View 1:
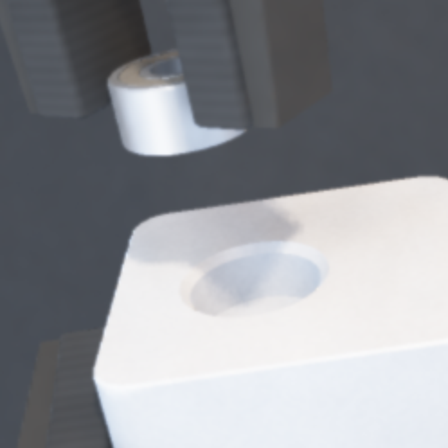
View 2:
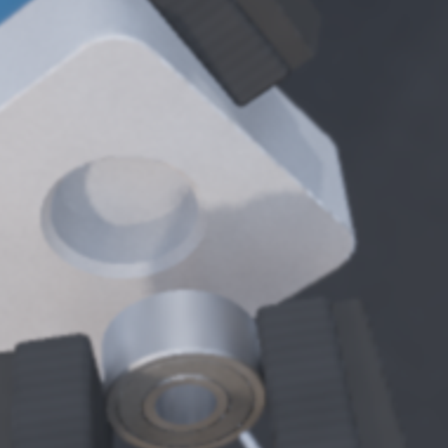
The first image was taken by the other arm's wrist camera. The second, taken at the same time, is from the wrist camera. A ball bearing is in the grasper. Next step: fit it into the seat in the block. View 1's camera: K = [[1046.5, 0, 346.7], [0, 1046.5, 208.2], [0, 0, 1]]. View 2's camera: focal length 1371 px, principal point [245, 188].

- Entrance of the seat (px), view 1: [254, 277]
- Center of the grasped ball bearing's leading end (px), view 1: [189, 128]
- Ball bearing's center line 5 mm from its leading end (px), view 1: [180, 89]
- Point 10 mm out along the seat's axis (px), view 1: [240, 207]
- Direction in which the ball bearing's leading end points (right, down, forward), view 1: [0.15, 0.90, 0.42]
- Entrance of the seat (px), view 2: [124, 219]
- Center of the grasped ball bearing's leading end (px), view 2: [180, 344]
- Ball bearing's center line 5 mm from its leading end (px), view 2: [183, 381]
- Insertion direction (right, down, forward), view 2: [-0.09, -0.67, 0.74]
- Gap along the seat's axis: 20.2 mm
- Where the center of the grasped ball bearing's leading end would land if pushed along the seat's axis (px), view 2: [171, 212]
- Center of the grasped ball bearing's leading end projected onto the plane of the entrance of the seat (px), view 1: [219, 271]
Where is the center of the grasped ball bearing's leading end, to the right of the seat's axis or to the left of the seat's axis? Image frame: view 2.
Right
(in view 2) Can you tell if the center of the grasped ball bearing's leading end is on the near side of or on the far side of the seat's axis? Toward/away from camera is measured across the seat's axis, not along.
Near side
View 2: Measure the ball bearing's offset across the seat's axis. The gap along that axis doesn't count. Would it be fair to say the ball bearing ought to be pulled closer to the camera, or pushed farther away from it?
pushed
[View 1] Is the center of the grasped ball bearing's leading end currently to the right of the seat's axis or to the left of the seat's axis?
Left
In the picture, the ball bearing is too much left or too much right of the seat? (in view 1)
Too much left
